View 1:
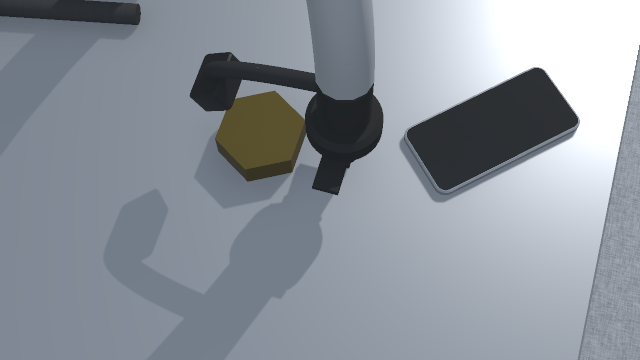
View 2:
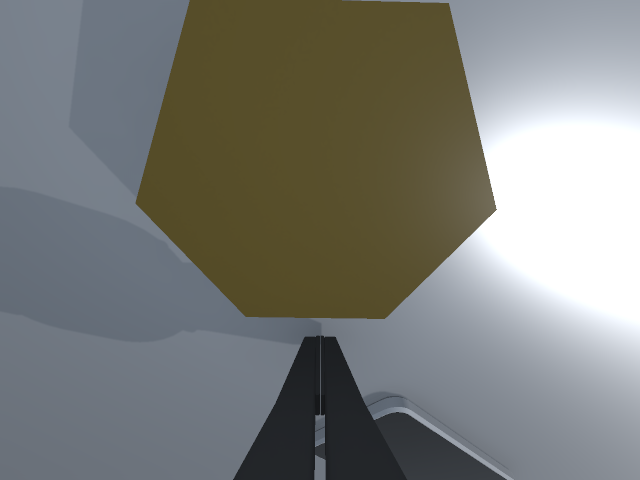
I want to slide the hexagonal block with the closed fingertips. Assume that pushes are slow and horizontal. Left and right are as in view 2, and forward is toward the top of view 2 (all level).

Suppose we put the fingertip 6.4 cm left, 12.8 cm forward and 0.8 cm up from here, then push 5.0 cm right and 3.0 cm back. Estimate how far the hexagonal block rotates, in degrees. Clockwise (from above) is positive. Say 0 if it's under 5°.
12
